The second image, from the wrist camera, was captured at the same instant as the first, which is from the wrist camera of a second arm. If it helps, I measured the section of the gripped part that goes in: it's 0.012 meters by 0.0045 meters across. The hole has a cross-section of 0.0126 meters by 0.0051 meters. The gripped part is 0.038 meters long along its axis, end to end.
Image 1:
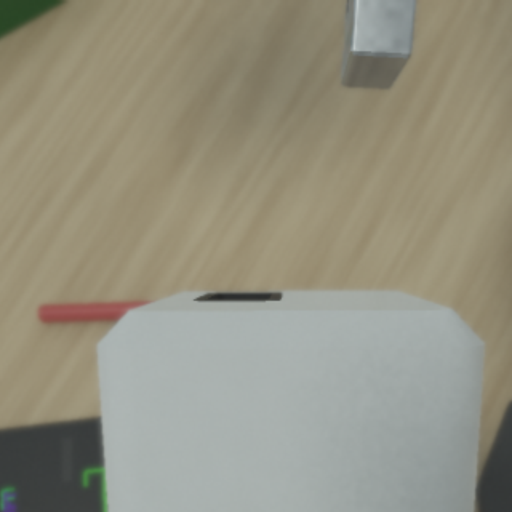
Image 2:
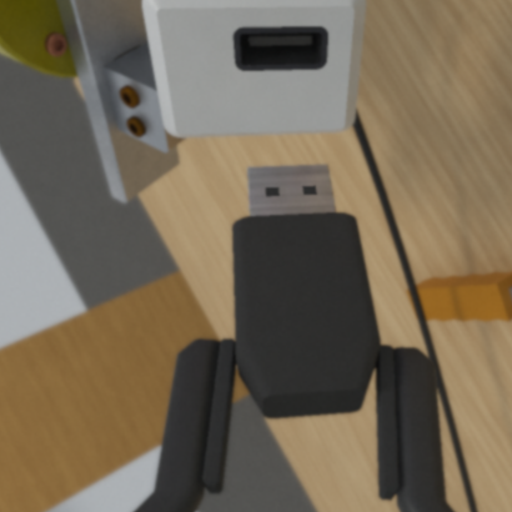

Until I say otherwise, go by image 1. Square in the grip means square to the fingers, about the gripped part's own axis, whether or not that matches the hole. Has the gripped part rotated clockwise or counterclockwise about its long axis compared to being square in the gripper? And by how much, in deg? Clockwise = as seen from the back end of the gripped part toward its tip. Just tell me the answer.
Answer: Clockwise, 0.4°

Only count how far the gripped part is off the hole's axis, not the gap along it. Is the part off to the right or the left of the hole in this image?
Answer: The right

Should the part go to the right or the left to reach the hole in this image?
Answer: The left

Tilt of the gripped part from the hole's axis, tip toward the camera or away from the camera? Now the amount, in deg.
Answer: Away, 0.2°

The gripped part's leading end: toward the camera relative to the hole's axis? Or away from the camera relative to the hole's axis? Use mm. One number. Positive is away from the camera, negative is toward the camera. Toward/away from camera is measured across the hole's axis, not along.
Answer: -0.2

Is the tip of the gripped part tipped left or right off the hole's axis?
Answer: Left

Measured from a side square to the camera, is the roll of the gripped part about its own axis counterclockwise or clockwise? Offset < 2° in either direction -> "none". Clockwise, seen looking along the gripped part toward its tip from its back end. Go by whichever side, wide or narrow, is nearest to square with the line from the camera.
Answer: Counterclockwise
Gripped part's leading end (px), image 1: (372, 74)
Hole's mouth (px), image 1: (241, 296)
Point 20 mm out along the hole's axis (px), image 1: (236, 38)
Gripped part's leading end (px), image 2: (287, 176)
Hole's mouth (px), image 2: (281, 49)
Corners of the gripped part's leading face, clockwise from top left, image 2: (246, 165), (328, 162), (326, 185), (248, 188)
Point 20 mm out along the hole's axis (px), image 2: (292, 123)
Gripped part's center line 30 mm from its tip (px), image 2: (306, 344)
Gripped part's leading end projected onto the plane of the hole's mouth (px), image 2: (279, 111)
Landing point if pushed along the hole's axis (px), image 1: (367, 296)
